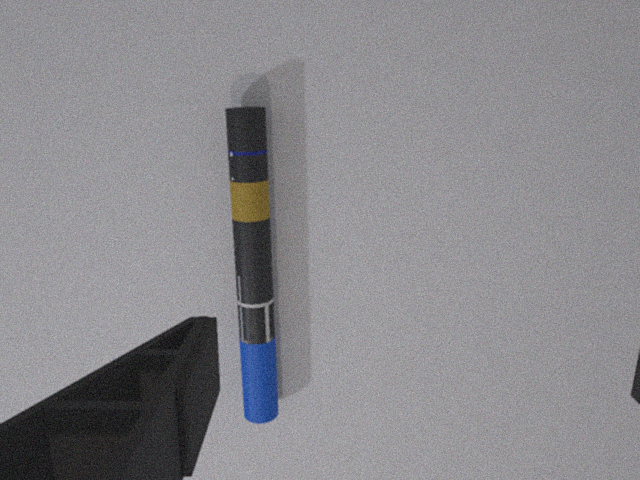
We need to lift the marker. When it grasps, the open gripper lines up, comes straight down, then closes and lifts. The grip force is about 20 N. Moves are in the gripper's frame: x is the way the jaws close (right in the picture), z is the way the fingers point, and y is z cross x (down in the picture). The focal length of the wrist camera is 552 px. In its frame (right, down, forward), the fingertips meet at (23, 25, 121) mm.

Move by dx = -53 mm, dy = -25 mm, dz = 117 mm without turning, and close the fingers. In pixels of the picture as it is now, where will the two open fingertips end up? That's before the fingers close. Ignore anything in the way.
(138, 156) and (360, 159)

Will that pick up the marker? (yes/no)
yes
